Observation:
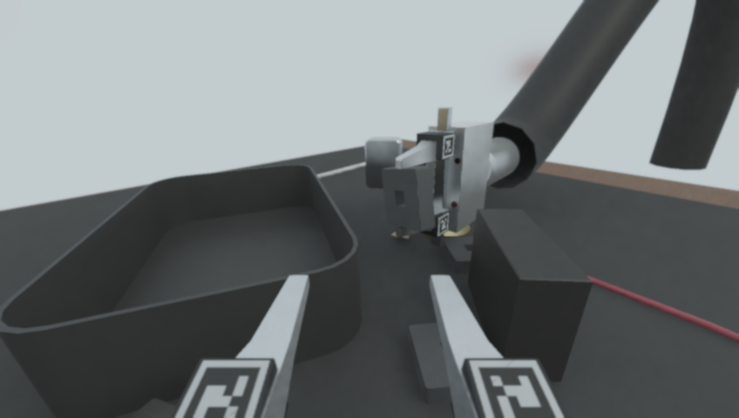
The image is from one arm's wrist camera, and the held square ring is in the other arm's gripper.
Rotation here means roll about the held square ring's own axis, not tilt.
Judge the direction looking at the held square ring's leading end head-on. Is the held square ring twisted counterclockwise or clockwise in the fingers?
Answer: counterclockwise
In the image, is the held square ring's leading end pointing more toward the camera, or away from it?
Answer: toward
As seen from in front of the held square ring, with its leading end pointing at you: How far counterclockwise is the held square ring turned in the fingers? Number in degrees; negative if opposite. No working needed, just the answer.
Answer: 11
